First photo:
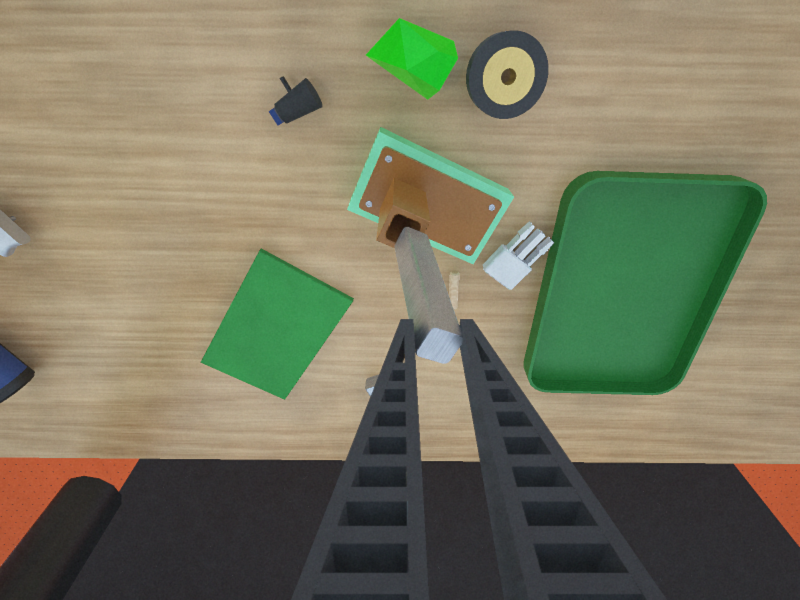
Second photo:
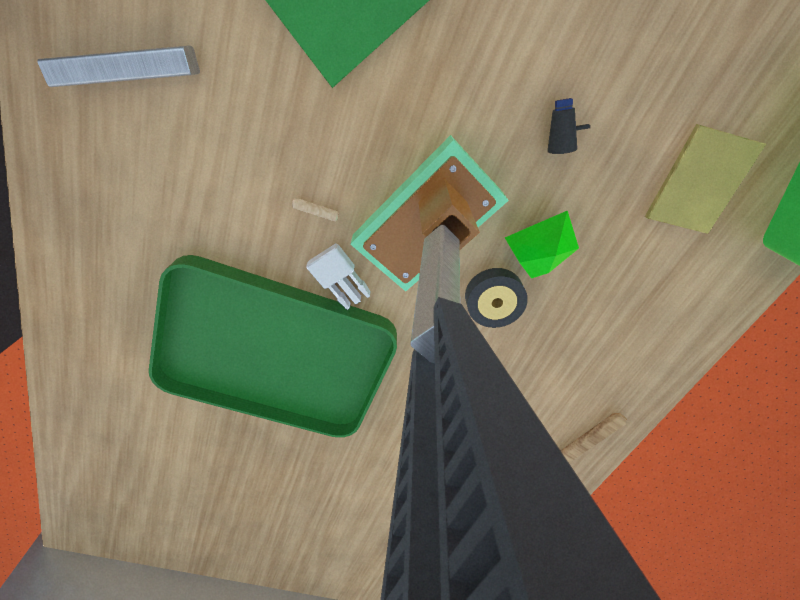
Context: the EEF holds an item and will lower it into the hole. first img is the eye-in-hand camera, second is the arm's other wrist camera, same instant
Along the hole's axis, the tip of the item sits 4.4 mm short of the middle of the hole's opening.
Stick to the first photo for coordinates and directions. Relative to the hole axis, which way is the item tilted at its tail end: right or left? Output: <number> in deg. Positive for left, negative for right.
-5.9

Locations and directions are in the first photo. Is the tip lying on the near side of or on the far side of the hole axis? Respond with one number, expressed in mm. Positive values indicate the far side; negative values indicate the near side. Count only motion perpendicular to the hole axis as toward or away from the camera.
4.1

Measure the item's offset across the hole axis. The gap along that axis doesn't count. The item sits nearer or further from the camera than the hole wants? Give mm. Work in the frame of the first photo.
Further, 4.1 mm.

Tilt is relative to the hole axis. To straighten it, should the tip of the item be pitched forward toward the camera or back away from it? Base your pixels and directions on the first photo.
The tip should be pitched back away from the camera.

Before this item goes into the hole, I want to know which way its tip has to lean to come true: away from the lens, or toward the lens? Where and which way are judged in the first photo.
Away from the lens

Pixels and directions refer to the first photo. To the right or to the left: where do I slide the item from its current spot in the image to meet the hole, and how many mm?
To the left, 3.9 mm

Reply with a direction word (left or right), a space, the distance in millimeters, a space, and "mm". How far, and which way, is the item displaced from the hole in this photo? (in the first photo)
right 3.9 mm

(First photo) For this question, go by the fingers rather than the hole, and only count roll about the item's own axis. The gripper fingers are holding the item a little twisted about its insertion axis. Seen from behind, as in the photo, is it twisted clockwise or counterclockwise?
Clockwise
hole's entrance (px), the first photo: (403, 231)
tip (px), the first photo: (411, 242)
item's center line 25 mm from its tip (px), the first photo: (418, 267)
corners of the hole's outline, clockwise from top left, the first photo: (395, 212), (422, 224), (410, 249), (383, 238)
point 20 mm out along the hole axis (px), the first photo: (403, 247)
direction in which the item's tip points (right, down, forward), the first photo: [-0.11, -0.57, 0.81]
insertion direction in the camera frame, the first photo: [0.00, -0.51, 0.86]
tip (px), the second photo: (441, 241)
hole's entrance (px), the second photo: (451, 233)
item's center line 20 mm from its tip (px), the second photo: (440, 260)
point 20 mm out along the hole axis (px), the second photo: (455, 249)
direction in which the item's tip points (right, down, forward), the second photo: [0.11, -0.57, 0.81]
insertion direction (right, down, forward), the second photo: [0.00, -0.51, 0.86]
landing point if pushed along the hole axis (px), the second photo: (441, 237)
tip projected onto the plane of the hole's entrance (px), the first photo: (410, 238)

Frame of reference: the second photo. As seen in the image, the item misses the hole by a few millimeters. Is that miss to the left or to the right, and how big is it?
To the left, 5.6 mm

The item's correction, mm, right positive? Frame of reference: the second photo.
5.6 mm

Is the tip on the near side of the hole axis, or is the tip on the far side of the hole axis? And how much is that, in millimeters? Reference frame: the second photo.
far side, 1.1 mm
